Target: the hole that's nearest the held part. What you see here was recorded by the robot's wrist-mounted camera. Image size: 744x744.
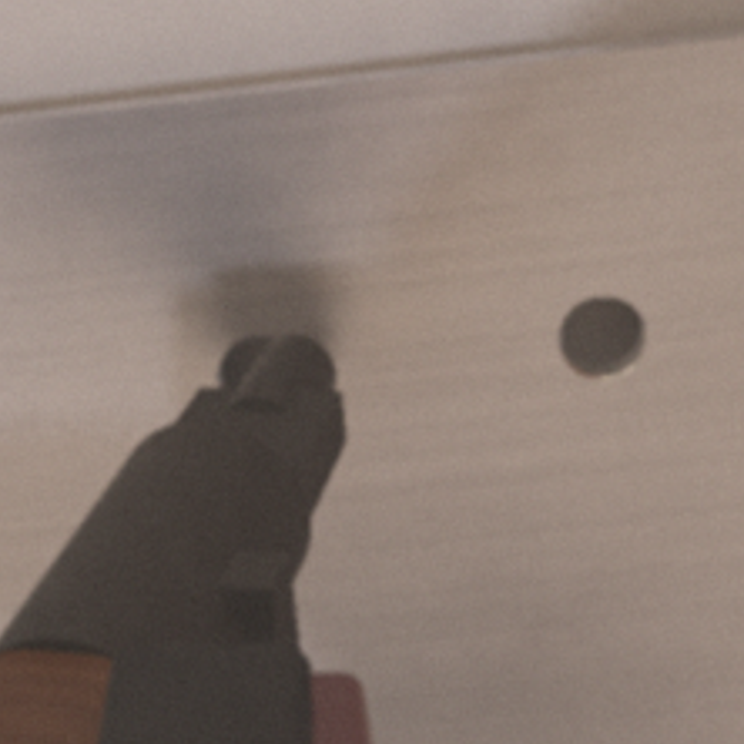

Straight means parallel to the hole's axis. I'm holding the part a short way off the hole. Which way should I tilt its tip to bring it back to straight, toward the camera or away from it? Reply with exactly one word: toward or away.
away
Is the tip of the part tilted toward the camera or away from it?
toward
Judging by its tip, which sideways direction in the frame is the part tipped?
Right
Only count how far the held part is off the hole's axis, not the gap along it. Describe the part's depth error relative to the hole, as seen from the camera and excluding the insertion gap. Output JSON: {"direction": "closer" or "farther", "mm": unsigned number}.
{"direction": "closer", "mm": 1}
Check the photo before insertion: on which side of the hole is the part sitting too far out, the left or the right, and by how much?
The right, 2 mm
